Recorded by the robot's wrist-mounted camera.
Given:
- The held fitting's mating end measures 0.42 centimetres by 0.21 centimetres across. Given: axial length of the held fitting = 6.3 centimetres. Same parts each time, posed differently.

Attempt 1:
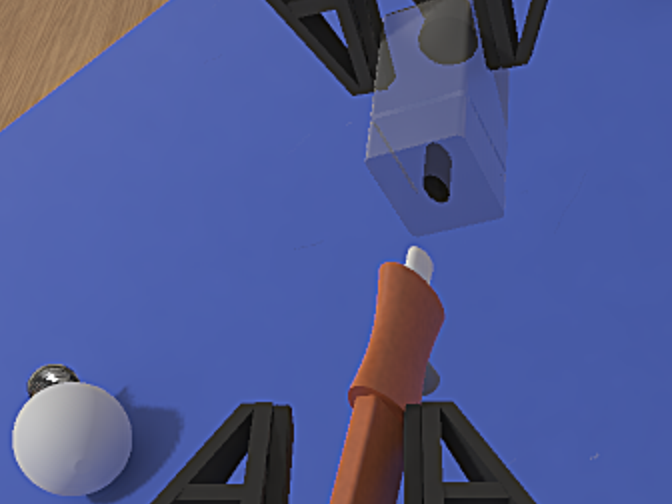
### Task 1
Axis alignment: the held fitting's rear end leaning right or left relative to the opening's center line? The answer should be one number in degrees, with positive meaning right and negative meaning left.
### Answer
-7
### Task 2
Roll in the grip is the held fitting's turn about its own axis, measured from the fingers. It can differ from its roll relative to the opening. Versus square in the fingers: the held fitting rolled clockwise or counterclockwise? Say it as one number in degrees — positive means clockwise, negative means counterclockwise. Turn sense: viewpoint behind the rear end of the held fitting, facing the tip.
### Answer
-26
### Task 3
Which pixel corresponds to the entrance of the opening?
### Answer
(436, 189)
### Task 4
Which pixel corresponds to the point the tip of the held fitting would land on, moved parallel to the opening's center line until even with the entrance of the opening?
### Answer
(428, 175)
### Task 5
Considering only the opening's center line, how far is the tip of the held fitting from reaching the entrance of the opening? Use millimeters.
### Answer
12 mm

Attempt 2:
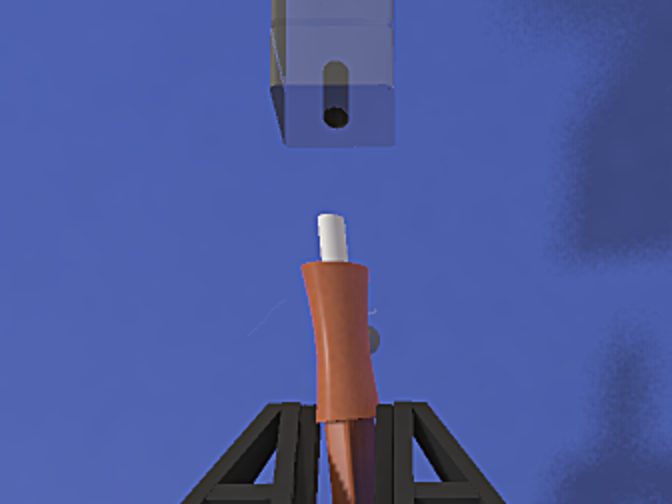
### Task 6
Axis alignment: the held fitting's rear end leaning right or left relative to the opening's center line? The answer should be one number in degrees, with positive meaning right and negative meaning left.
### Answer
6
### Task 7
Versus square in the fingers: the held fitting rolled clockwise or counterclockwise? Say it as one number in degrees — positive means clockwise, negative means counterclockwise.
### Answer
-19
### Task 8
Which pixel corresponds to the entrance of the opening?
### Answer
(336, 118)
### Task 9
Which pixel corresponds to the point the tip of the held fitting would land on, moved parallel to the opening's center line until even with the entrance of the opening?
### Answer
(331, 110)
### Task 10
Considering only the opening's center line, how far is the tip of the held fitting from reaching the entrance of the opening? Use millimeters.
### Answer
11 mm

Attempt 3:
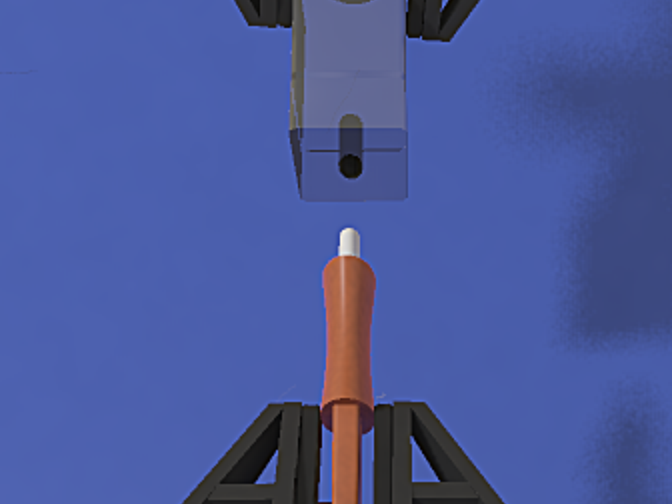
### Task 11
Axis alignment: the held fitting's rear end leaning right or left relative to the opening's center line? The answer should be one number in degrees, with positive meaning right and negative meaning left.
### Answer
0
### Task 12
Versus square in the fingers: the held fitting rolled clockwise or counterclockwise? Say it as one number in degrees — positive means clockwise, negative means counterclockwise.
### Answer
0
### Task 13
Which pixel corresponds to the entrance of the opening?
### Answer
(350, 166)
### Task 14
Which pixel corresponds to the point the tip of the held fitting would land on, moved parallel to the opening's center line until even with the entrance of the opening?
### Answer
(350, 166)
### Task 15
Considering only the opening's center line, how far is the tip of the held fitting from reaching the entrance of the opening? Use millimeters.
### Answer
8 mm

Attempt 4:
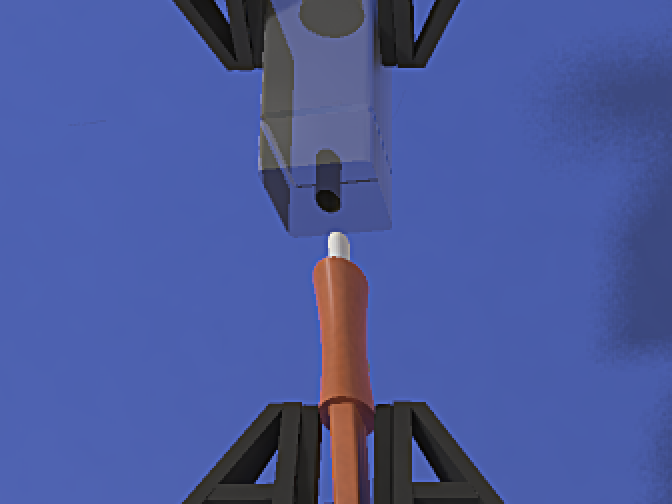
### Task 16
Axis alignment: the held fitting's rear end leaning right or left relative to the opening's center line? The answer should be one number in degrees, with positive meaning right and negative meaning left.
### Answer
3
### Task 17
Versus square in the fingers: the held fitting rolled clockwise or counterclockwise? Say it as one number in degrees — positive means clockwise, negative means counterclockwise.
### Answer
-7
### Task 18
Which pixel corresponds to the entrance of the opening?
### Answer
(328, 201)
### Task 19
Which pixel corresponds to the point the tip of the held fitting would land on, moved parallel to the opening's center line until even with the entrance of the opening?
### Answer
(339, 195)
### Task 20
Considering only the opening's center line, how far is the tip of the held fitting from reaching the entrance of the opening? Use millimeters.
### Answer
5 mm

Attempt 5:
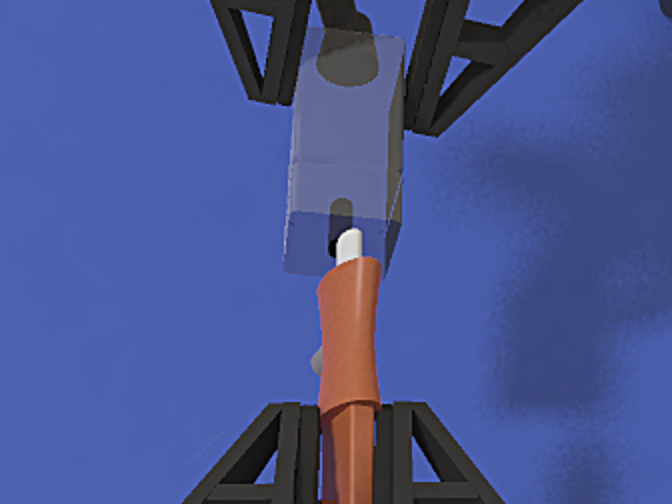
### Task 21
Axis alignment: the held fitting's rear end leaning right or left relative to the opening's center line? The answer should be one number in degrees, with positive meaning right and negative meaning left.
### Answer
2
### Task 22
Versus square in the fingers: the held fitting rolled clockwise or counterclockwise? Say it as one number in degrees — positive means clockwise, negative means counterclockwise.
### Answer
25
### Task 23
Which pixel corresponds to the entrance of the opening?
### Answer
(339, 248)
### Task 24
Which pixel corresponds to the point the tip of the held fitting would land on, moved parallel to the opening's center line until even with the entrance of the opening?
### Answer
(350, 215)
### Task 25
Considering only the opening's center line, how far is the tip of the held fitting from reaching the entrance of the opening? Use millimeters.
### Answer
3 mm

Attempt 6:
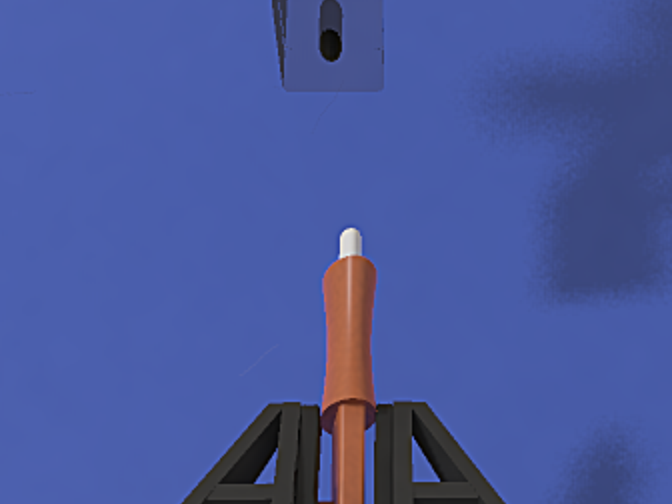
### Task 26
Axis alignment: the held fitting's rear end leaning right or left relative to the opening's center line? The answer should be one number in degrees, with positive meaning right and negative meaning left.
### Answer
0
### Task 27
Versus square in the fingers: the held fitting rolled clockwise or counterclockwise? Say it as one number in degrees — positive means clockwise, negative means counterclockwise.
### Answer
9
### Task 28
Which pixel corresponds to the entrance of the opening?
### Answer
(330, 45)
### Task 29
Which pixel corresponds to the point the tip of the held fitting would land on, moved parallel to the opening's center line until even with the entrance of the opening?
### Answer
(352, 63)
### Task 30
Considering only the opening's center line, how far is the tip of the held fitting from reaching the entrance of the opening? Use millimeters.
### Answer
24 mm

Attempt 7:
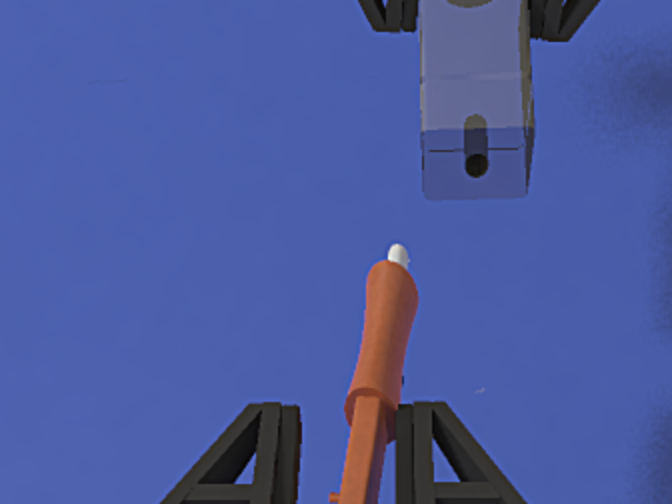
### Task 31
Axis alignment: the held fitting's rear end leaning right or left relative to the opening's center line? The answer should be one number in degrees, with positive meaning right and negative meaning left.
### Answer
-7
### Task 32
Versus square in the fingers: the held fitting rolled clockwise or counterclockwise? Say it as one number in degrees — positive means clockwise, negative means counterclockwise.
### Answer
-4
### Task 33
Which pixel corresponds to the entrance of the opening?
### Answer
(476, 165)
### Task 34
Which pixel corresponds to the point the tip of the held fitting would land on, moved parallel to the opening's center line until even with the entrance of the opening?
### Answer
(398, 168)
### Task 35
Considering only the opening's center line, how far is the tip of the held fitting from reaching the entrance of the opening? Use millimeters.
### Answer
11 mm

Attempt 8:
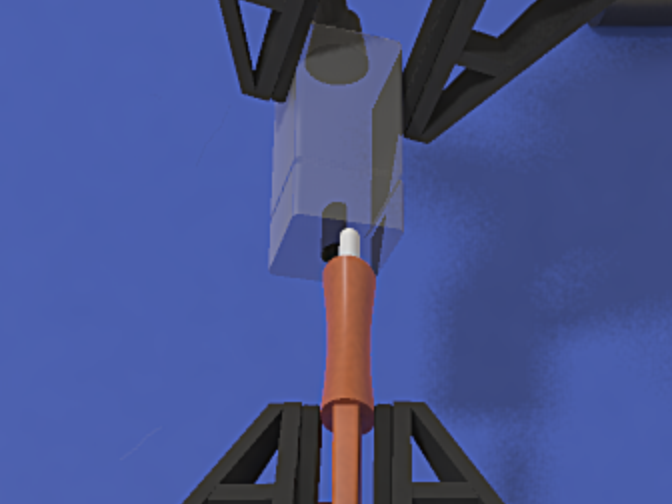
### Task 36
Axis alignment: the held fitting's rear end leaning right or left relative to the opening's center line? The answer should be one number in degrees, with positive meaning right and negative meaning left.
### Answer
0
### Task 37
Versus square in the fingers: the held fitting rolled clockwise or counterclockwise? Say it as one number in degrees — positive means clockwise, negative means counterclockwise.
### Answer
0
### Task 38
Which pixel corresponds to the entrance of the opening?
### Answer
(333, 253)
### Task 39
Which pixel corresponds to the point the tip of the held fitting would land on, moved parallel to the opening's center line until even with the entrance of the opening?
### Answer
(350, 229)
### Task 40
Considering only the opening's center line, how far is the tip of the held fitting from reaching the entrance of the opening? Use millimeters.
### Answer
1 mm
